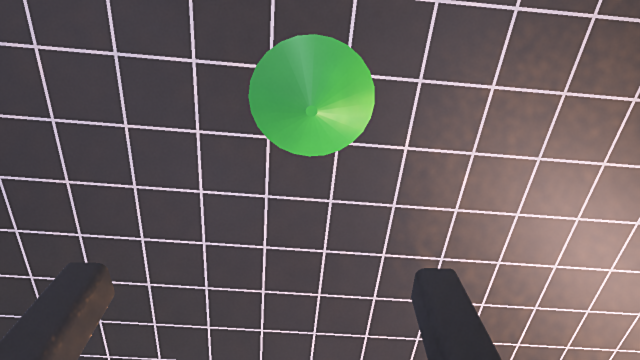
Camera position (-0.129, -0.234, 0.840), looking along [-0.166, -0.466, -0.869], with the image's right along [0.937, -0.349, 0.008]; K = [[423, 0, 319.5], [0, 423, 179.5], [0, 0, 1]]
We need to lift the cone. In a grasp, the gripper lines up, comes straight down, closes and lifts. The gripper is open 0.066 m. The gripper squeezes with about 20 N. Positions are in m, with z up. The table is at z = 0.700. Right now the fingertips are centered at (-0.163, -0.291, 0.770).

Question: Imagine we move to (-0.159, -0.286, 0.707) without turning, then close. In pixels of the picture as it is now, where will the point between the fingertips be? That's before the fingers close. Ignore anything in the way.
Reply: (286, 139)

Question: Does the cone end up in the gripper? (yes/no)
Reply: no

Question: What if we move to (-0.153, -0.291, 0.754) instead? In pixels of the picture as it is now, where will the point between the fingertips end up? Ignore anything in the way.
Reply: (304, 226)

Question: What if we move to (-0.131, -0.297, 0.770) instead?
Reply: (409, 264)

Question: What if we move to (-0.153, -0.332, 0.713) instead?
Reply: (347, 244)

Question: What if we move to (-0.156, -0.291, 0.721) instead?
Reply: (299, 168)
